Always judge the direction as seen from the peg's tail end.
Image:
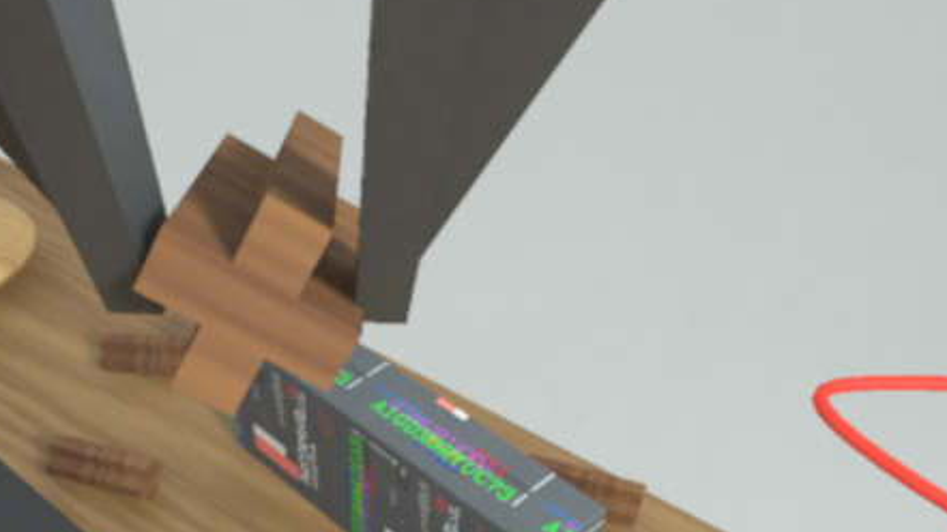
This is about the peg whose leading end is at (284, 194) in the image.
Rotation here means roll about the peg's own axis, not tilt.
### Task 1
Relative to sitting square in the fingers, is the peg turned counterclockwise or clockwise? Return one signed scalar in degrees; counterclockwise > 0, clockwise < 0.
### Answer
-27

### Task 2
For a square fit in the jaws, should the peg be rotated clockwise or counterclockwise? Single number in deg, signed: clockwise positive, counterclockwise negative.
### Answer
-27
